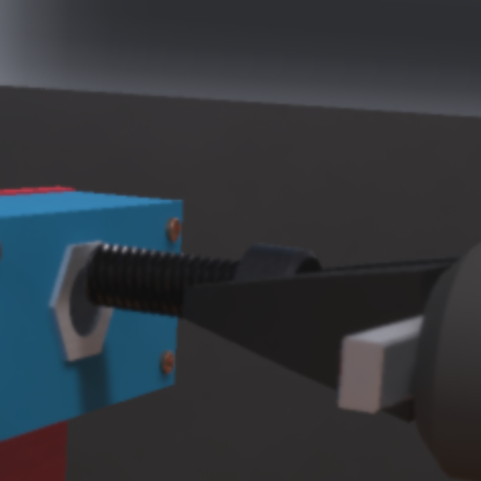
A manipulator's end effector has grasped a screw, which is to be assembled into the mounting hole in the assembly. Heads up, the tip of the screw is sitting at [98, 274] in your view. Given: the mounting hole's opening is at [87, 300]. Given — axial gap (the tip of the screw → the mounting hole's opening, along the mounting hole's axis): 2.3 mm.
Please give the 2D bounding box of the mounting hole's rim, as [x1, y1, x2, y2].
[69, 264, 104, 337]
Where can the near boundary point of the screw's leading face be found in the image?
[82, 272]
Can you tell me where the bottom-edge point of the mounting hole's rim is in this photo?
[83, 337]
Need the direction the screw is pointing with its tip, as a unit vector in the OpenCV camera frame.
[-0.91, -0.15, 0.38]
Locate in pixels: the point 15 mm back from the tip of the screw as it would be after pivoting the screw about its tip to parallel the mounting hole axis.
[172, 283]
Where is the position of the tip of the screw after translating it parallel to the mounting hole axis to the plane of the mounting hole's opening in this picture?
[87, 273]
